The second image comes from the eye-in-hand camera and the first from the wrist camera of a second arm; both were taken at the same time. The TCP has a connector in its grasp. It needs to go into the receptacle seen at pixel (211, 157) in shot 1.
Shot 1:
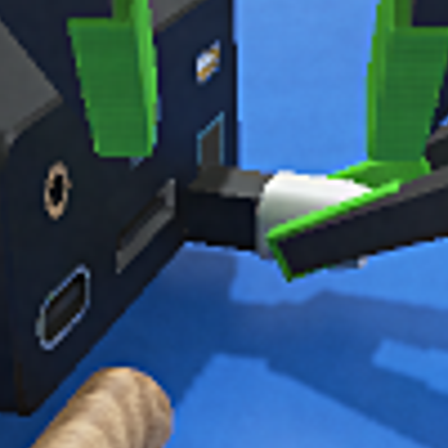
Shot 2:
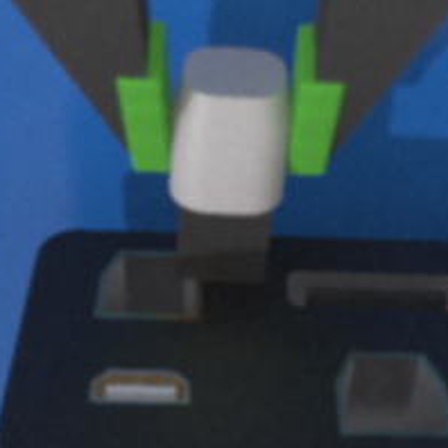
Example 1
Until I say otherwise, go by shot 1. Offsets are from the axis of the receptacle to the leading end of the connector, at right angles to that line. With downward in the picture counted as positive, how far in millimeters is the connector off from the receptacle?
+11.2 mm
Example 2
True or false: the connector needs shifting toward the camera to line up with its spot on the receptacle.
False
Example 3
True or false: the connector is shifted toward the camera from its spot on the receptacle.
True
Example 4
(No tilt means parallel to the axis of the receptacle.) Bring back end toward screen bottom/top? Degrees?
Toward screen top, 3°
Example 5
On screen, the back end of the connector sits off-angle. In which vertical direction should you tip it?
Up
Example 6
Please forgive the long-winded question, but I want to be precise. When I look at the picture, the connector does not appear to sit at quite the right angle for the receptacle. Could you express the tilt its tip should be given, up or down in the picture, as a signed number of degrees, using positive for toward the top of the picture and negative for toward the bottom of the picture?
-3°
